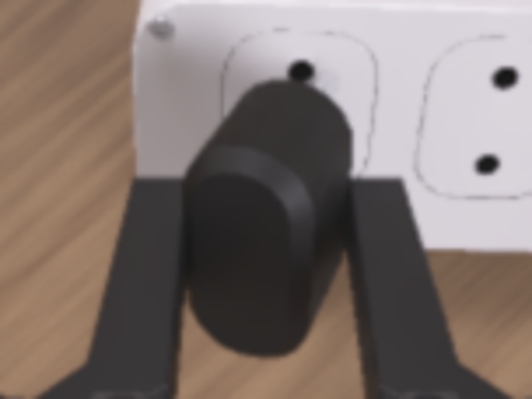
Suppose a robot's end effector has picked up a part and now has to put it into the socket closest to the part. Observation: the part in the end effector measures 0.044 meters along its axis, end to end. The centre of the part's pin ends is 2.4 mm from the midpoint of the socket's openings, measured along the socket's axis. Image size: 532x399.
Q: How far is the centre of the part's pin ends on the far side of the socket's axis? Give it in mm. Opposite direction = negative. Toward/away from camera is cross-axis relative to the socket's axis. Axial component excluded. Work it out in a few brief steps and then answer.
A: Leading end at (327, 124), socket at (297, 116)
Gap along the axis ≈ 2.4 mm
Pushed straight in, it lands at (326, 118)
Its miss has a component of 4.2 px further from the camera
Scale that way ≈ 4.59 px/mm
Offset = 4.2 / 4.59 = 0.9 mm
Answer: 0.9
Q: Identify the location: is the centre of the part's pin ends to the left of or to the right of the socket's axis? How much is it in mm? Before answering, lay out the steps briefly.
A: Leading end at (327, 124), socket at (297, 116)
Gap along the axis ≈ 2.4 mm
Pushed straight in, it lands at (326, 118)
Its miss has a component of 28.5 px to the right
Scale that way ≈ 5.4 px/mm
Offset = 28.5 / 5.4 = 5.3 mm
Answer: 5.3 mm right
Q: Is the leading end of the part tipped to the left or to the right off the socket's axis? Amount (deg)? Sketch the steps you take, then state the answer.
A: Leading end at (327, 124)
30 mm back along its center line: (272, 216)
If it were straight, that would be at (339, 224)
The difference has a component of 66.0 px to the left
At about 6.25 px/mm, that's 66.0 / 6.25 = 10.6 mm
Its tail end leans asin(10.6 / 30) = 21° that way, so its leading end points to the right
Answer: 21° right
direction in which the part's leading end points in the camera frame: [0.35, -0.53, 0.77]
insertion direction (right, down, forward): [0.00, -0.57, 0.82]
